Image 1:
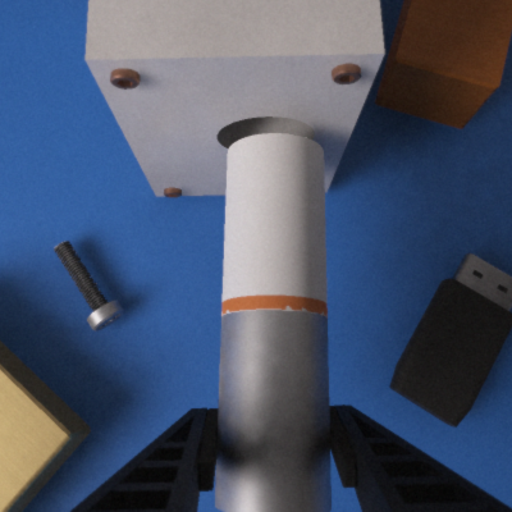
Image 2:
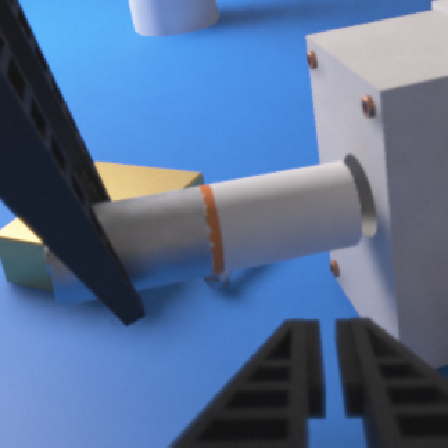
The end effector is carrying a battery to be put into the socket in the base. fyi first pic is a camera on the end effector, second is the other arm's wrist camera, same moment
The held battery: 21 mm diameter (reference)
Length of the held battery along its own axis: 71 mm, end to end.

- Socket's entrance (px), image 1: (265, 137)
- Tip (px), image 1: (275, 152)
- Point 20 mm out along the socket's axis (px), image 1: (268, 225)
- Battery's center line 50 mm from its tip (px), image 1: (273, 392)
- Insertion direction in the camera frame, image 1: [-0.02, -0.96, 0.28]
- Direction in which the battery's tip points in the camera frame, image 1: [0.02, -0.94, 0.33]
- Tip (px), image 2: (348, 202)
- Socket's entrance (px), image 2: (359, 195)
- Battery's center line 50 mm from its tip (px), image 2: (143, 242)
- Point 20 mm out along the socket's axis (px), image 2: (283, 215)
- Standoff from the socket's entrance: 4 mm
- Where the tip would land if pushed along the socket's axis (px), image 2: (362, 199)
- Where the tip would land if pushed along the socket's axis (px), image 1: (275, 137)

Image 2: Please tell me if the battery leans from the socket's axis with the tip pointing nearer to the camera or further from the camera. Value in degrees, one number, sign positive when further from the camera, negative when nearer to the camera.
-1

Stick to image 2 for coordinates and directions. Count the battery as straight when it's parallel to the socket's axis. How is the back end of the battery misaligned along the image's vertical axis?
Tilted up

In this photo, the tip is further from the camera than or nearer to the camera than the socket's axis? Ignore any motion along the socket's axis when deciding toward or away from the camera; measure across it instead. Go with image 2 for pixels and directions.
Nearer

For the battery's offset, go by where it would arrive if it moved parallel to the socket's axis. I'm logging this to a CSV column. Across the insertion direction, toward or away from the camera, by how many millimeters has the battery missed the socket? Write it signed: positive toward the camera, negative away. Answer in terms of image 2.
2
